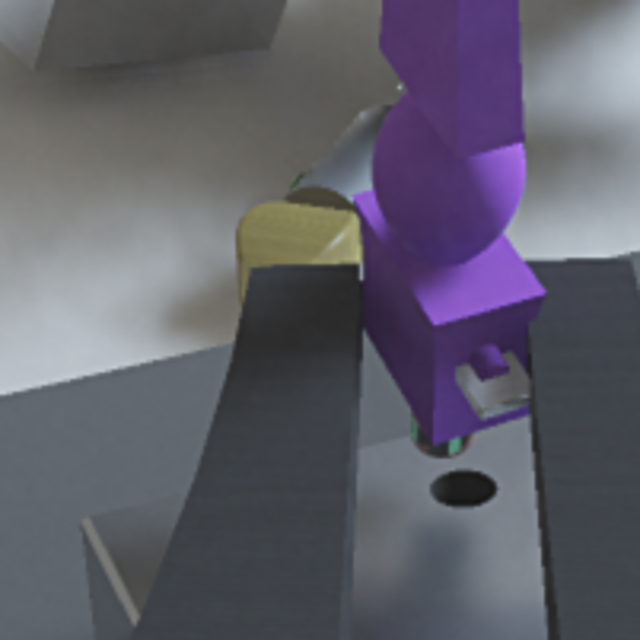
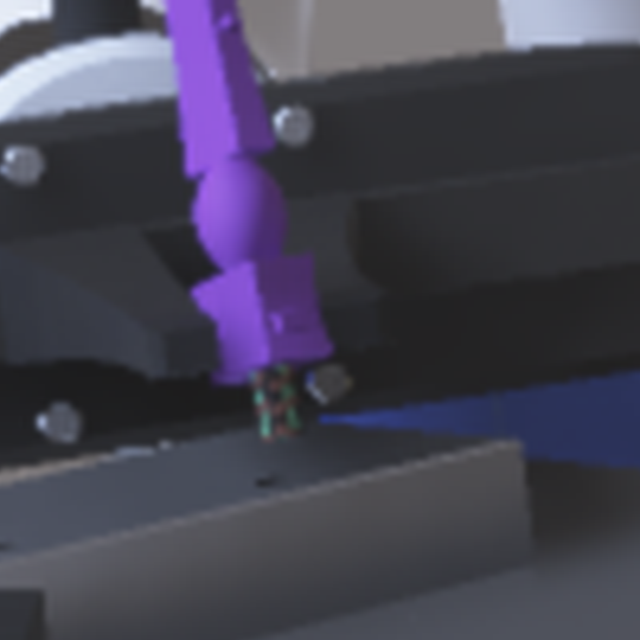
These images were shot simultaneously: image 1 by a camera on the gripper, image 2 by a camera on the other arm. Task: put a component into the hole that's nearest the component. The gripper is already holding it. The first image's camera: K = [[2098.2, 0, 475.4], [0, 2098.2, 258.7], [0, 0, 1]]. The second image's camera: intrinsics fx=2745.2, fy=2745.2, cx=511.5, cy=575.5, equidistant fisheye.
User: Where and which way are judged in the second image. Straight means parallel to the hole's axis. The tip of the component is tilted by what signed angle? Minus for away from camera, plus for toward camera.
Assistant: +13.4°
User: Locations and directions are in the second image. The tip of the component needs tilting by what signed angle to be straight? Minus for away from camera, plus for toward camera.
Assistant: -13.4°
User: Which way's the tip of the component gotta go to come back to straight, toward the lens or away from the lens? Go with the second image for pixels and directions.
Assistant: Away
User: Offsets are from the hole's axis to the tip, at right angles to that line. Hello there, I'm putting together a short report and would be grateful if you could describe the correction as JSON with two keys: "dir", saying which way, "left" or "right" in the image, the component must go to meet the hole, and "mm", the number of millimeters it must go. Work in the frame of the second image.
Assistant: {"dir": "left", "mm": 1.3}
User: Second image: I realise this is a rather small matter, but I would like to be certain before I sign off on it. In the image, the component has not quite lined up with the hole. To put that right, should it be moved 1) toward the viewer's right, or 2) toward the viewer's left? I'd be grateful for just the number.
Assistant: 2
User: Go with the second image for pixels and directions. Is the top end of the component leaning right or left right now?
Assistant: Left
